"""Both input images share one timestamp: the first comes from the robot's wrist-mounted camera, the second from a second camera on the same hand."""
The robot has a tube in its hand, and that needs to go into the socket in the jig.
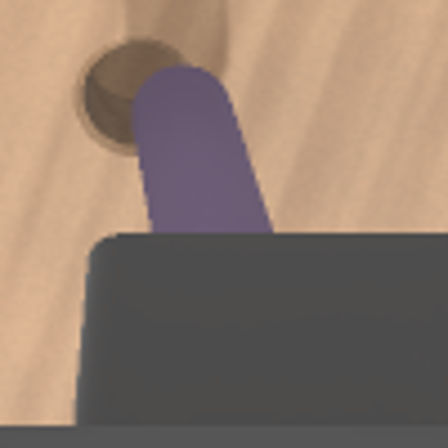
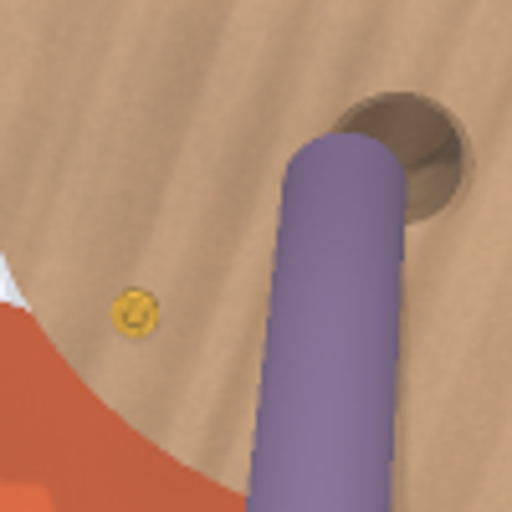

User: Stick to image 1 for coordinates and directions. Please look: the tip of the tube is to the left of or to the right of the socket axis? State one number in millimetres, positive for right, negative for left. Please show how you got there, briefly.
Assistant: Tip at (182, 114), socket at (137, 97)
Gap along the axis ≈ 5.6 mm
Pushed straight in, it lands at (181, 97)
Its miss has a component of 44.0 px right
Scale that way ≈ 9.84 px/mm
Offset = 44.0 / 9.84 = 4.5 mm
=> 4.5
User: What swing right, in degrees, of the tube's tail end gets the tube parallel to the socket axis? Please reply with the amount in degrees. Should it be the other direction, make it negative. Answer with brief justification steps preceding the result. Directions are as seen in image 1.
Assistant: Tip at (182, 114)
30 mm back along its center line: (200, 187)
If it were straight, that would be at (187, 221)
The difference has a component of 13.8 px right
At about 10.98 px/mm, that's 13.8 / 10.98 = 1.3 mm
Its tail end leans asin(1.3 / 30) = 2° that way, so its tip points left
=> -2
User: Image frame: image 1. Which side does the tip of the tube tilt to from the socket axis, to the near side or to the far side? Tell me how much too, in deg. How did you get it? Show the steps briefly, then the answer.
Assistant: If it were straight, the tube would be seen about 19° from end-on
It's seen about 13° from end-on
Its tail end leans 19 - 13 = 6° to the near side, so its tip points to the far side
=> Far side, 6°
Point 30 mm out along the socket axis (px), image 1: (138, 201)
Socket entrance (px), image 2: (397, 166)
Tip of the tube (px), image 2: (344, 189)
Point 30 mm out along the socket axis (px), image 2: (405, 299)
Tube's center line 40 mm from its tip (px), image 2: (324, 431)
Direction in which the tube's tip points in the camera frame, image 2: [0.07, -0.59, 0.81]
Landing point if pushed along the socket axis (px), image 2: (344, 166)
